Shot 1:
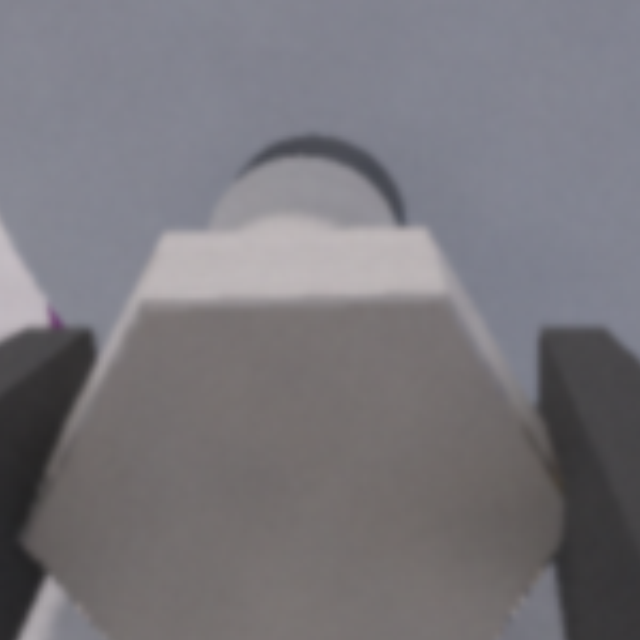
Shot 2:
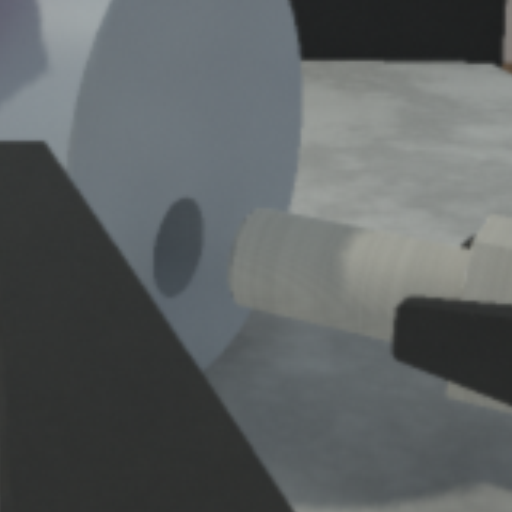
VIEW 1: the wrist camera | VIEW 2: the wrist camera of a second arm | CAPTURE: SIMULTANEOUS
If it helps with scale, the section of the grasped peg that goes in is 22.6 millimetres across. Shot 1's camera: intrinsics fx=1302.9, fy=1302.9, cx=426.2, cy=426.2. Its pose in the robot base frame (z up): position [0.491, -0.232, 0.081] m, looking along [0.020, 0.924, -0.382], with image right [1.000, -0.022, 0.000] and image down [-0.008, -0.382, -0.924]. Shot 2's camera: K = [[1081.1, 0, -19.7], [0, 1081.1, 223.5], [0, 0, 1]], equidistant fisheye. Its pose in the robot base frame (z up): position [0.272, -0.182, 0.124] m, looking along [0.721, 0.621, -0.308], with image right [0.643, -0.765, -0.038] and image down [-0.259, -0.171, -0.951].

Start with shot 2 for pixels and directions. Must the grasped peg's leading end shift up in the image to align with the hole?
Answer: No
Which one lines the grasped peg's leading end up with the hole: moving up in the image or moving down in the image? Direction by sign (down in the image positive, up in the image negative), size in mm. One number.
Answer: 1
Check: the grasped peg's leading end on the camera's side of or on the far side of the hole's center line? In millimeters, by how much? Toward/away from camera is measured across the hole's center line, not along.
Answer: Camera's side, 1 mm
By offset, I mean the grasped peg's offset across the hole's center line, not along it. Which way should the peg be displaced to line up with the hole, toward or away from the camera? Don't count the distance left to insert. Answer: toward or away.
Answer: away
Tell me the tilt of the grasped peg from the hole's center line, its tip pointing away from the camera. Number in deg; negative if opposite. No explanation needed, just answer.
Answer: -4.2
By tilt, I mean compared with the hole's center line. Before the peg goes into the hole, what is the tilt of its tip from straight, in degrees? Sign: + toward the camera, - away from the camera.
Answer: +4.2°
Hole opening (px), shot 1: (315, 226)
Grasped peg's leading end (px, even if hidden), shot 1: (303, 247)
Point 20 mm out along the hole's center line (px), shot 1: (305, 267)
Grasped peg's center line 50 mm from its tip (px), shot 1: (304, 420)
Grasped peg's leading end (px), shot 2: (244, 254)
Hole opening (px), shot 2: (179, 247)
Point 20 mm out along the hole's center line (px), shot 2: (255, 263)
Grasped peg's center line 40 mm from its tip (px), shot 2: (413, 292)
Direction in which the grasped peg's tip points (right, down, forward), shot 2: [-0.81, -0.19, 0.56]
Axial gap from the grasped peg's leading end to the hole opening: 17 mm
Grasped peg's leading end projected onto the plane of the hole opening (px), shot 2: (178, 241)
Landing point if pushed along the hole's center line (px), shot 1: (312, 214)
